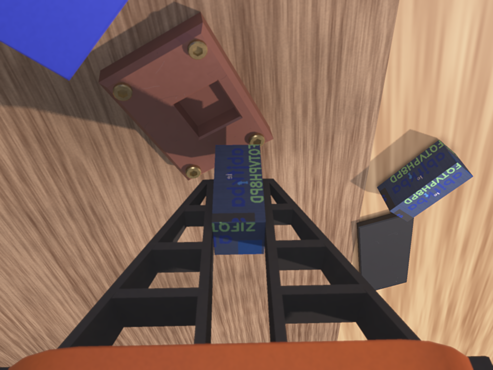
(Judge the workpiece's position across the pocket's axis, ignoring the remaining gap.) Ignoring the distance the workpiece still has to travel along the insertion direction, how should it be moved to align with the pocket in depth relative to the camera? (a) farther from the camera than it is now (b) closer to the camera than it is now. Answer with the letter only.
b

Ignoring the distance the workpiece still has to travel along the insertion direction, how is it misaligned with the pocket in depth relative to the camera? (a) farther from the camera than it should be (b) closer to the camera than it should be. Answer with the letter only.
a

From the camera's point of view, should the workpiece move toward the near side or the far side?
Toward the near side.

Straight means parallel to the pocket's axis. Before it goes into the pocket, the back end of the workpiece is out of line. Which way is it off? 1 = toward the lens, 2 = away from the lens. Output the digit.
1

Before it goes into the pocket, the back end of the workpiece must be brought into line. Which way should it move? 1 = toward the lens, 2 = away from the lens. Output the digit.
2

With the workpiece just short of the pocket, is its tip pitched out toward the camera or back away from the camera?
Back away from the camera

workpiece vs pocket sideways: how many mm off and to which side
7.2 mm, right

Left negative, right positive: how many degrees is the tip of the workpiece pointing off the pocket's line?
8°

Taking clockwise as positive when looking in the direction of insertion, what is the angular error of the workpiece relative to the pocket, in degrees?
27°

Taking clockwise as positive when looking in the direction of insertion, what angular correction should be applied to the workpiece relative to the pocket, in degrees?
-27°
